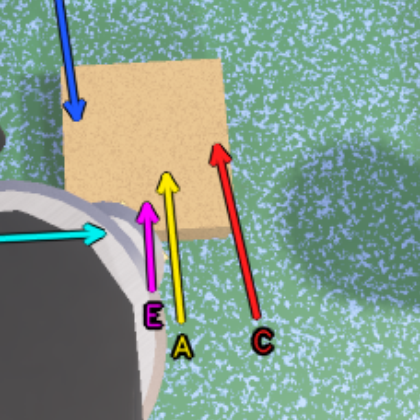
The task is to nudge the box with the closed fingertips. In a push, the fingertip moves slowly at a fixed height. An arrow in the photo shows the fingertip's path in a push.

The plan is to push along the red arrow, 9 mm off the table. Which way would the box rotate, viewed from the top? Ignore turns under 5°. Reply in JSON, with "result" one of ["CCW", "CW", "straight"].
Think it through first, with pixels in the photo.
The push goes from (256, 316) to (217, 147).
In the photo, it goes mostly up.
The center of mass is at (144, 153). Projected to the push's height, it's at (144, 158).
The push's line passes right of the center of mass.
Pushing up, right of the center of mass, turns it counterclockwise.
Answer: {"result": "CCW"}
